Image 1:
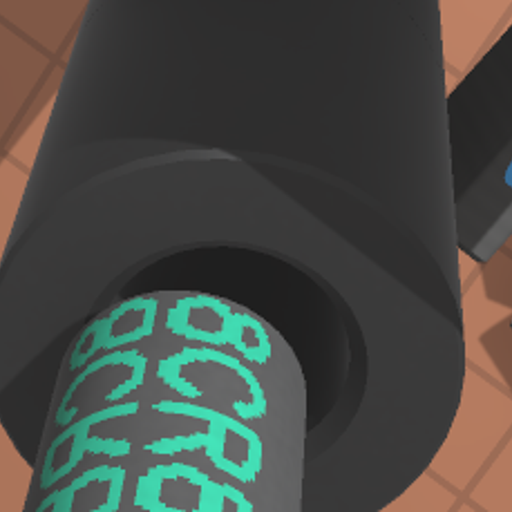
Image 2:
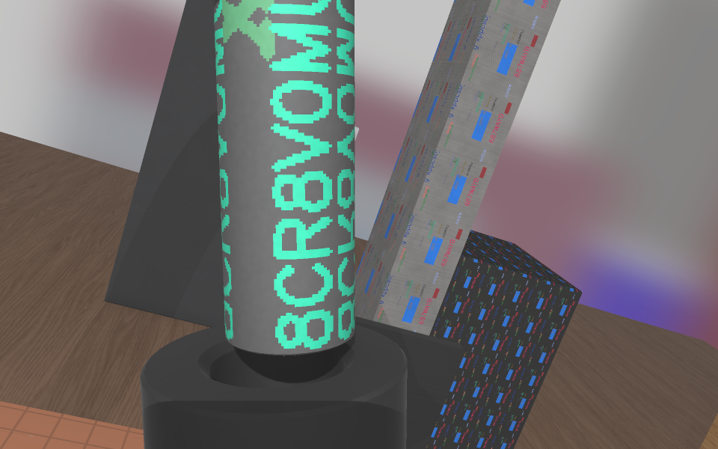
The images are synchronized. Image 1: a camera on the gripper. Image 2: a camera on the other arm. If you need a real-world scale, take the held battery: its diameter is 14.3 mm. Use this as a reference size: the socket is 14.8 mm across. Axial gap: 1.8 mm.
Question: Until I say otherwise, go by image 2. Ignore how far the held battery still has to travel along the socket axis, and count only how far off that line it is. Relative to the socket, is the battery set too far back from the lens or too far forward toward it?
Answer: Too far back from the lens, 1.7 mm.

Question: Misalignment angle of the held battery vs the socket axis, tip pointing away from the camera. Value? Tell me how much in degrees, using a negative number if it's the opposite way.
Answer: 0

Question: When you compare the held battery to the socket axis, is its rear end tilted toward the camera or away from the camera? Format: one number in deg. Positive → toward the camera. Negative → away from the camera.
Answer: 0

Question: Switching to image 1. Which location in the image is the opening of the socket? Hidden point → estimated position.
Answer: x=222, y=365

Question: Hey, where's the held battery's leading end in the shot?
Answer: x=182, y=392

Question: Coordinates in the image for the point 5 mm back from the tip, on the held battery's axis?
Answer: x=173, y=449

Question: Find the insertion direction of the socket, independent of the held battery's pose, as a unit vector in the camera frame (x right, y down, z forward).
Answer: [0.02, -0.35, 0.94]

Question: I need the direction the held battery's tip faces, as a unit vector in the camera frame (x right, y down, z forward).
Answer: [0.02, -0.35, 0.94]

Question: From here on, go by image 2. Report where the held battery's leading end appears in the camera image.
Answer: x=290, y=334

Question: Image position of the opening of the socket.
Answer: x=277, y=356

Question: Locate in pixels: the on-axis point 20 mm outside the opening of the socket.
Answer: x=273, y=172

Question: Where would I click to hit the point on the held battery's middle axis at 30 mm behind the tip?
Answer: x=285, y=57

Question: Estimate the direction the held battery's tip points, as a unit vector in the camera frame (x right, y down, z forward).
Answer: [0.00, 0.99, 0.15]

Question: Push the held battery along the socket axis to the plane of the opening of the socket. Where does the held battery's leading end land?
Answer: x=291, y=350

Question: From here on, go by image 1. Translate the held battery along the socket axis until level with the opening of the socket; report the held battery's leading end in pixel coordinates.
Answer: x=185, y=372

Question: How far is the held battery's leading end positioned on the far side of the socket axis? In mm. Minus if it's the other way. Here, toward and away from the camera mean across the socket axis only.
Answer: 0.8

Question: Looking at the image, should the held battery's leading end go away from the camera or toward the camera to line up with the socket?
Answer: Toward
